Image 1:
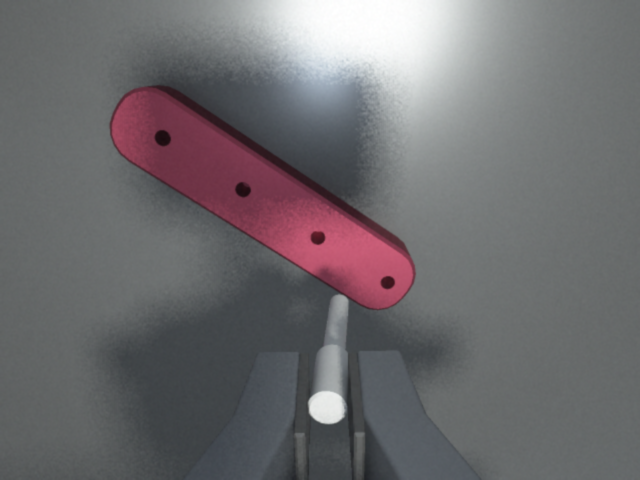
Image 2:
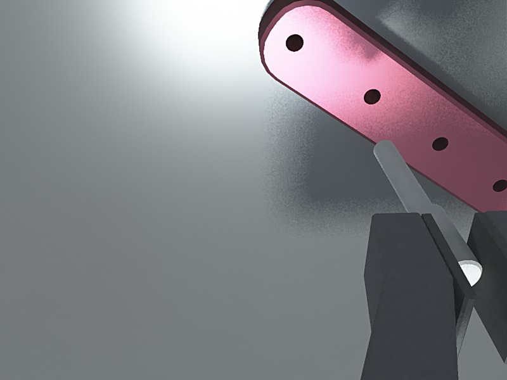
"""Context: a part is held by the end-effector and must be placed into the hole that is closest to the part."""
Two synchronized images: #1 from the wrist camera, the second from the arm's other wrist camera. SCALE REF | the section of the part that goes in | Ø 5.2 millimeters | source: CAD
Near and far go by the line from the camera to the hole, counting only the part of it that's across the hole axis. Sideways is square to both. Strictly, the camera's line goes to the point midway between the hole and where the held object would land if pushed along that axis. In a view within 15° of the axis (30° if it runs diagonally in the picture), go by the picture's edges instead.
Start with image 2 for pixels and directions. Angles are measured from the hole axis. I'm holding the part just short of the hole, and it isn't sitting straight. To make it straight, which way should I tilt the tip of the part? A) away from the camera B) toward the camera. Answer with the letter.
A
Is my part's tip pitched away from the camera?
No.
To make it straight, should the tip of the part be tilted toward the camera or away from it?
The tip should be tilted 2° away from the camera.
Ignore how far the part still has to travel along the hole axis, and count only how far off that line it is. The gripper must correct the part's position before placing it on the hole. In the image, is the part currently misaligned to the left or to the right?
To the left
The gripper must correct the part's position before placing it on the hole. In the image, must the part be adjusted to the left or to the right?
To the right
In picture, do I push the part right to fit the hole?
Yes
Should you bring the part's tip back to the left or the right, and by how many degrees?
The right, 4°
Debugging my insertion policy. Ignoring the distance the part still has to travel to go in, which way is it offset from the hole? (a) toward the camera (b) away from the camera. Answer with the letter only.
a
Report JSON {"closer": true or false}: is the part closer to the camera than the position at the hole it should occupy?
{"closer": true}
